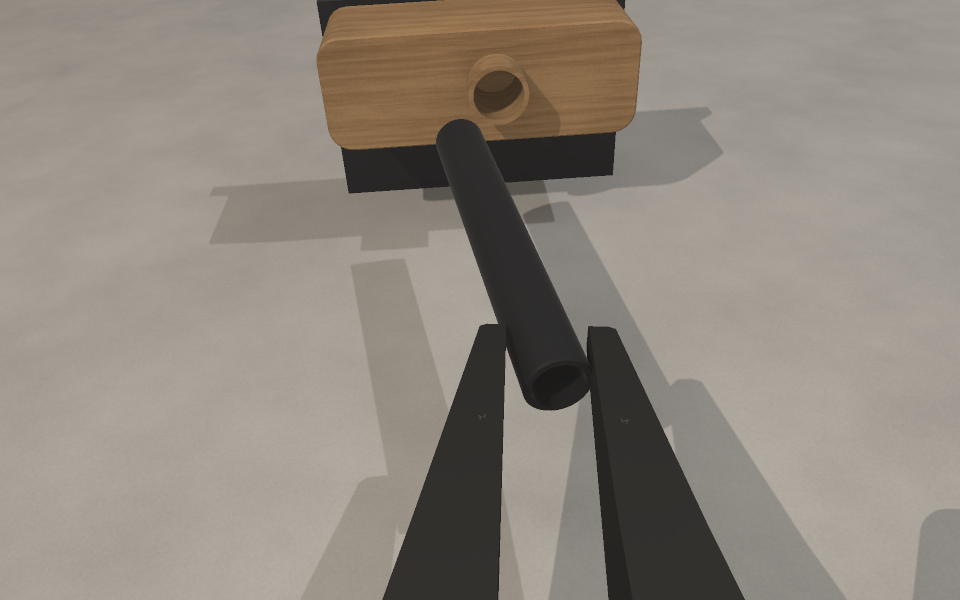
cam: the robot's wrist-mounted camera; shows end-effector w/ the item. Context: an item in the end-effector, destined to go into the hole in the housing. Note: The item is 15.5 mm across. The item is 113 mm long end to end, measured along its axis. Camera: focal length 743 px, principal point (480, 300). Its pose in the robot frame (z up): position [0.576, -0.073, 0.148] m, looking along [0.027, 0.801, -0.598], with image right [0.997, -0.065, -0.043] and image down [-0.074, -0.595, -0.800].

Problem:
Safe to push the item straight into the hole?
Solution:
Not yet. Swing the item's back end 8 deg left and 3 deg to the near side, pivoting on its leading end. Shift the item 15.0 mm right and 10.0 mm to the near side. Then guide it straight in.

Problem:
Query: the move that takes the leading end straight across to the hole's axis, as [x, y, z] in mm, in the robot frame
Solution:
[13.9, 0.0, 11.5]

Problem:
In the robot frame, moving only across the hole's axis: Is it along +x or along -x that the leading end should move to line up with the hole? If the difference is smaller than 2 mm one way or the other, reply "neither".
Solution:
+x

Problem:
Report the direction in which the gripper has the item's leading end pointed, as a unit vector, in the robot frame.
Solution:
[-0.14, 0.99, 0.04]

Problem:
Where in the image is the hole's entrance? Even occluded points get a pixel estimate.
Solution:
(498, 95)

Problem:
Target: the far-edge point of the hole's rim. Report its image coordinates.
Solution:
(502, 119)

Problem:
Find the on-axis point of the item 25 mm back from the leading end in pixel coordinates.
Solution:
(474, 178)

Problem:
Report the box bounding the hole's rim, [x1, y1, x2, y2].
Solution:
[473, 70, 524, 120]

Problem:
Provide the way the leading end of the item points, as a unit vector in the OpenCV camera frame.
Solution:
[-0.20, -0.61, 0.76]

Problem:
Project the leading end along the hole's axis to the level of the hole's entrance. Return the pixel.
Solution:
(458, 132)

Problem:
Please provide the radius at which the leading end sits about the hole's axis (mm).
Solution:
18.0
